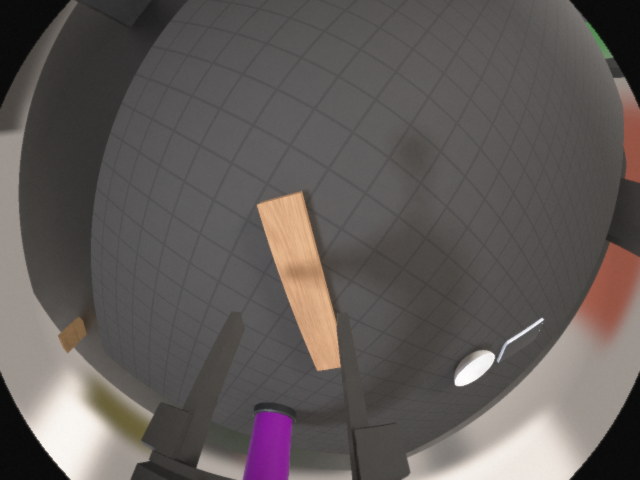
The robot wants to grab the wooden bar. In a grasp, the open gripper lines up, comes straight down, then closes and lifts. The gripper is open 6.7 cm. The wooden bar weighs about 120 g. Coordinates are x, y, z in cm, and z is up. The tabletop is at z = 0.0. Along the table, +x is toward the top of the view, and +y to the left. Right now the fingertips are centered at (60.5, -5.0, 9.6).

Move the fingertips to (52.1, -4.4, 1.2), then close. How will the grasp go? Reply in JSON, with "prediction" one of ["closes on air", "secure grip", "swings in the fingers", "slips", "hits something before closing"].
{"prediction": "hits something before closing"}
